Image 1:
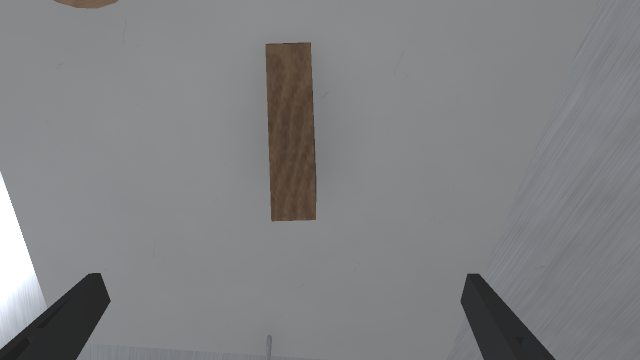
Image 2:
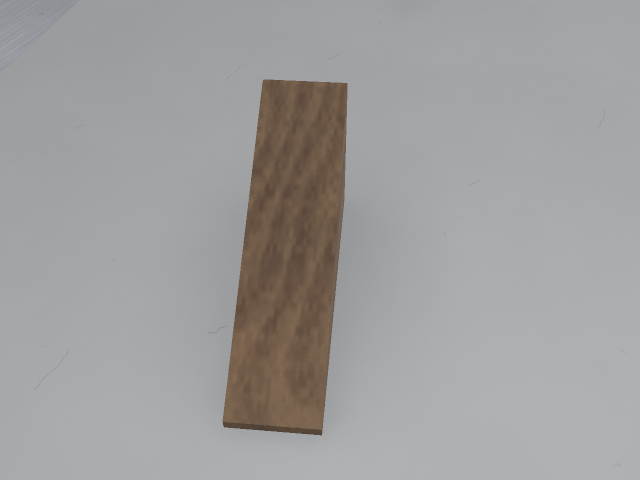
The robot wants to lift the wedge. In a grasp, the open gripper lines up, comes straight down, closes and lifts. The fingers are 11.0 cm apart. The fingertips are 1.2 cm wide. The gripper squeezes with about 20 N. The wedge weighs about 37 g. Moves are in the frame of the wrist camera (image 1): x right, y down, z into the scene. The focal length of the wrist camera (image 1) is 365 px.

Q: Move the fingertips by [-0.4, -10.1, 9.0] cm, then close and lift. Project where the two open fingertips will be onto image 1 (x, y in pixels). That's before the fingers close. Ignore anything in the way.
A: [193, 56] and [391, 57]

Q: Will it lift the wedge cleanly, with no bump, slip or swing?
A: No.

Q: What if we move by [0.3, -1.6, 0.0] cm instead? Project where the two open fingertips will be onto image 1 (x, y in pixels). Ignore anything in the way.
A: [114, 235] and [472, 235]

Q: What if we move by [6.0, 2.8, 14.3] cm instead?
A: [311, 266] and [468, 267]

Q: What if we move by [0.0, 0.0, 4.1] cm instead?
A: [163, 258] and [425, 258]

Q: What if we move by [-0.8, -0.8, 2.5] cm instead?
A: [124, 245] and [416, 246]

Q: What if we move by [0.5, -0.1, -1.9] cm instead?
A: [80, 304] and [510, 304]

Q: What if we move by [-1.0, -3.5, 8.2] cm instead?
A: [177, 177] and [383, 177]

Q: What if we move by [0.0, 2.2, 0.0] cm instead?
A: [105, 359] and [463, 358]
